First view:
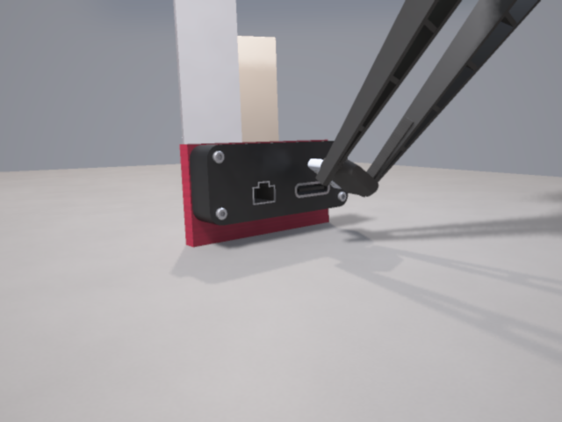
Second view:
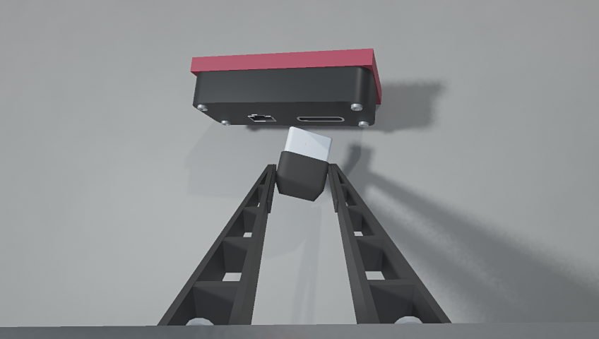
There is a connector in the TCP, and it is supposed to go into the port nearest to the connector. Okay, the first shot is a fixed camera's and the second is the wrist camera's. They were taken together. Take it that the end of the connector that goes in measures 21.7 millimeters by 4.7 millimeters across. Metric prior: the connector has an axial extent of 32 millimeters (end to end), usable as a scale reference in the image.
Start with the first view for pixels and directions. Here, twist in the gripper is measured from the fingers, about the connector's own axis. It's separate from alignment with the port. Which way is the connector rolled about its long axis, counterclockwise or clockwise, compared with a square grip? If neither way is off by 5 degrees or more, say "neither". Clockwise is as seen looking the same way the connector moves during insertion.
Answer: clockwise
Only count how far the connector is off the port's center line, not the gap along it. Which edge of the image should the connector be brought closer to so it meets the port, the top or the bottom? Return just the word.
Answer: bottom
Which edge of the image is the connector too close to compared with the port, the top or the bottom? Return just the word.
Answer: top
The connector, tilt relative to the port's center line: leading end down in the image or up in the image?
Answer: up
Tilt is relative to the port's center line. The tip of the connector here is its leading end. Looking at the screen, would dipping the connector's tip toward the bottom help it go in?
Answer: Yes
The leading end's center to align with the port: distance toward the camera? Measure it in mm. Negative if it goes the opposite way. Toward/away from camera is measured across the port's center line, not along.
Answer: -2.6
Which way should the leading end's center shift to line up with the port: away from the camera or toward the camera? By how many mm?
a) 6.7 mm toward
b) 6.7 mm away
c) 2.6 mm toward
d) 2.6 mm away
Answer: d
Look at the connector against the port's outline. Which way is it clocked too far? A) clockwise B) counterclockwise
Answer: A
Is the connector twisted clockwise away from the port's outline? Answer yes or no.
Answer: Yes
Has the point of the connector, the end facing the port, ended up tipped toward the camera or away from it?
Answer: Away from it
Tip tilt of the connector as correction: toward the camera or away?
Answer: As correction, the tip should be tilted 8° toward the camera.
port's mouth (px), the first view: [312, 188]
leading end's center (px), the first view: [323, 173]
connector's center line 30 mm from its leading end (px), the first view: [363, 179]
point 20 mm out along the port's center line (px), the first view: [340, 191]
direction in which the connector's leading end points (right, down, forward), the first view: [-0.51, -0.15, 0.85]
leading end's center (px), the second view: [311, 133]
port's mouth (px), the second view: [320, 119]
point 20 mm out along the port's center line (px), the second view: [316, 157]
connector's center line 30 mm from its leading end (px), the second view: [297, 194]
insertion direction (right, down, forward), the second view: [0.10, -0.98, 0.17]
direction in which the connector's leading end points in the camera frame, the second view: [0.22, -0.97, 0.09]
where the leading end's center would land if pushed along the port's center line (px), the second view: [313, 113]
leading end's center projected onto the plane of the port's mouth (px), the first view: [310, 172]
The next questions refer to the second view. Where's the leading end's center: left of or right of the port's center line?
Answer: left
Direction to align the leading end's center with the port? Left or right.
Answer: right
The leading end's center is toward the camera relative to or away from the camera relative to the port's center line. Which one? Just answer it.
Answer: toward
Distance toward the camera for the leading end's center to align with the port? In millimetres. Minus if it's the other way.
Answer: -7.7
